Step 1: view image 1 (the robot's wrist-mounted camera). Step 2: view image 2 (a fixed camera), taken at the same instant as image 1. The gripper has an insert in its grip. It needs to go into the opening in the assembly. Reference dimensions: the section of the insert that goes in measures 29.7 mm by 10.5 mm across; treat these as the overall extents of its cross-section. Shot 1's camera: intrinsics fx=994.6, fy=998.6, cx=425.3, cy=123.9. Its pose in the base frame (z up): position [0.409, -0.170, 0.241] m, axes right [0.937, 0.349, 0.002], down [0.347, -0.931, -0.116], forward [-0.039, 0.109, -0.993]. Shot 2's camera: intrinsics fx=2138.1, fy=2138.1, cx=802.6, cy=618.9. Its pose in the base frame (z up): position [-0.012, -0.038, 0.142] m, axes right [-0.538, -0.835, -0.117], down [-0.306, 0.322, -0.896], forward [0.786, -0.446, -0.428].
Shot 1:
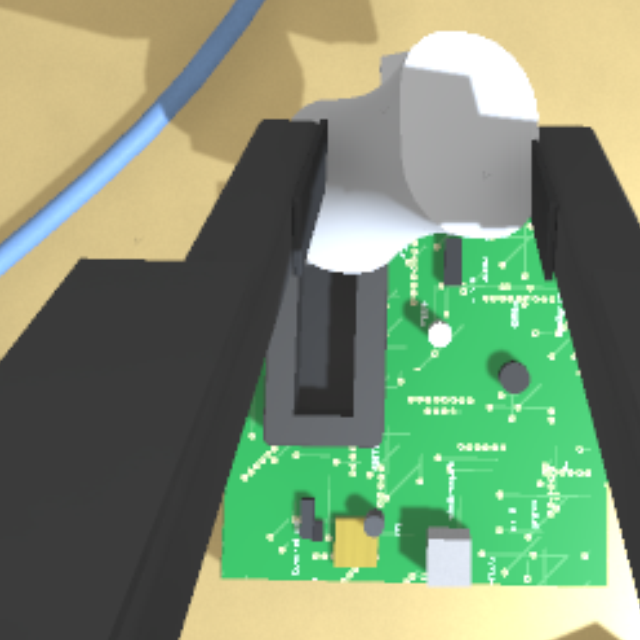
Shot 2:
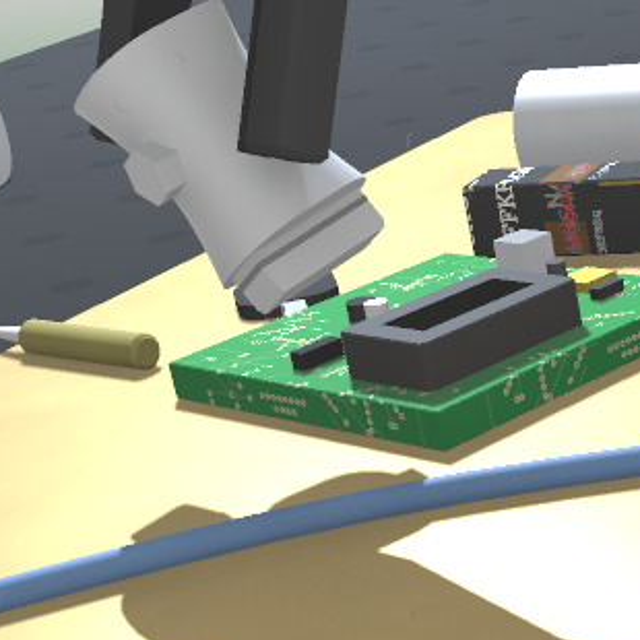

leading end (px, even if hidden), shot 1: [324, 193]
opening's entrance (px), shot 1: [325, 340]
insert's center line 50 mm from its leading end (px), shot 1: [466, 135]
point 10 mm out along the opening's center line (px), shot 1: [320, 345]
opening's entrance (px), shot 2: [459, 303]
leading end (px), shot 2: [326, 269]
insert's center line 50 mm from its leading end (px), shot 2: [155, 64]
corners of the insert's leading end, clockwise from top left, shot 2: [285, 292], [385, 226], [364, 249], [266, 314]
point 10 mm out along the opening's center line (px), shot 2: [450, 257]
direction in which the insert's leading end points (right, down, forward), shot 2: [0.63, 0.77, 0.14]
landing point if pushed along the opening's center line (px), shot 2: [344, 351]
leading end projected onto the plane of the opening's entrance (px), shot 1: [332, 197]
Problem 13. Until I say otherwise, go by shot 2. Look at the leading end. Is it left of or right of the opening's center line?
left
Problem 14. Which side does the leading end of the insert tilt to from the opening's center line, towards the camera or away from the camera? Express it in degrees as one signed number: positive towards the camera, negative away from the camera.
21
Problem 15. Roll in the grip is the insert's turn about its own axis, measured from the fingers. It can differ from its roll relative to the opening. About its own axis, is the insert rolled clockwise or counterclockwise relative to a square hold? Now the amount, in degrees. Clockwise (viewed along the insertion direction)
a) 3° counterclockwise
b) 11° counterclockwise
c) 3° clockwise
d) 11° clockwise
a
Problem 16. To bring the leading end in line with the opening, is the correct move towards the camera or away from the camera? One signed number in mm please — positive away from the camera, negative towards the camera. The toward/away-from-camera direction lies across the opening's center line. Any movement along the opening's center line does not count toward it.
19.4
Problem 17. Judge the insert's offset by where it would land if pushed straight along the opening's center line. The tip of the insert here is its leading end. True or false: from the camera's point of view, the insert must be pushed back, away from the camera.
True
